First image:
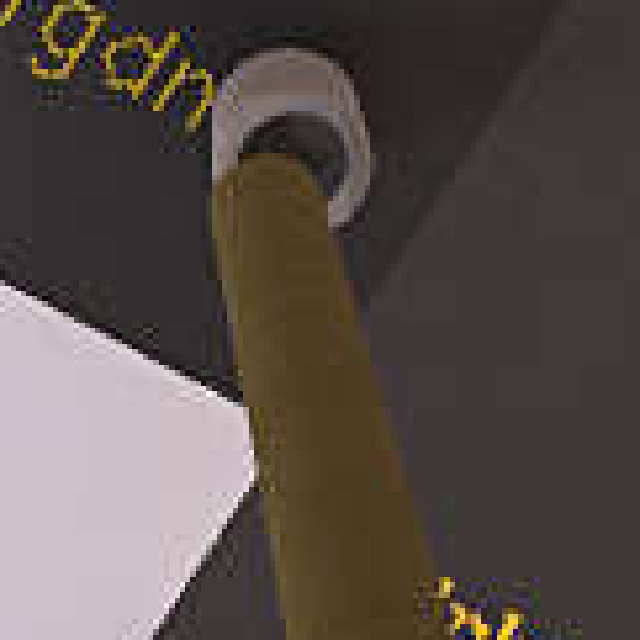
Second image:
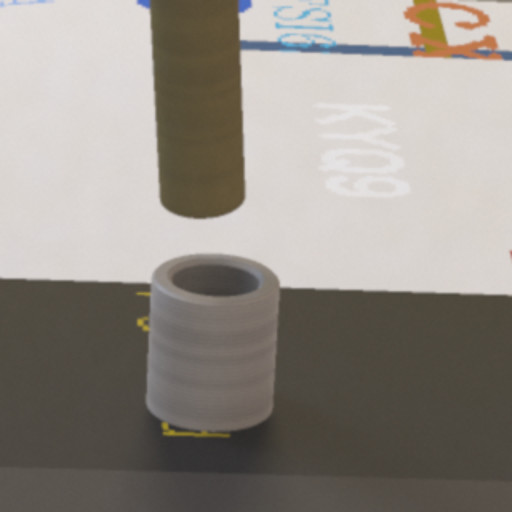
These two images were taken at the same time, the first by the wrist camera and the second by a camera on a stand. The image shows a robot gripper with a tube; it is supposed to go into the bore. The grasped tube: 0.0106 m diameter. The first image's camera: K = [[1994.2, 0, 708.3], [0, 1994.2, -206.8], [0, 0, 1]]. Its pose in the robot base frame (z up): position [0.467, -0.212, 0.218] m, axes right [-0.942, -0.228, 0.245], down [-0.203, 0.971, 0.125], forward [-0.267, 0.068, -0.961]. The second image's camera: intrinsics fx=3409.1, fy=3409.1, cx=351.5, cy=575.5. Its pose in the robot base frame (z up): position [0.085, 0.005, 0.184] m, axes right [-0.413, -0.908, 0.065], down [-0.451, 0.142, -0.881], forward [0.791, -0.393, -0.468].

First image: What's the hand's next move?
Swing the tube's rear end 3° left and 9° towards the camera, pivoting on its tip. Shift the tube 3.1 mm right. Then push it straight in.
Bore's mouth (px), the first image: [293, 167]
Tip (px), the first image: [265, 204]
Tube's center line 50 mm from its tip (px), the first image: [340, 515]
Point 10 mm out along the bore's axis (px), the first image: [298, 199]
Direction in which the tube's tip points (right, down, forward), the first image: [-0.31, -0.27, 0.91]
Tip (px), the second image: [202, 196]
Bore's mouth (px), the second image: [215, 277]
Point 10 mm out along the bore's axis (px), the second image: [219, 202]
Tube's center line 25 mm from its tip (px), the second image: [194, 14]
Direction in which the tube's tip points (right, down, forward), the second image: [0.01, 0.80, 0.60]
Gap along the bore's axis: 9.7 mm
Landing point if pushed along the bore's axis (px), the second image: [199, 269]
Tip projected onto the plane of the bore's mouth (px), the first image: [262, 173]

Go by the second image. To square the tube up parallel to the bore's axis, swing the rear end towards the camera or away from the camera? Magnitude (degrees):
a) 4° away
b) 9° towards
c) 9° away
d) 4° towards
c
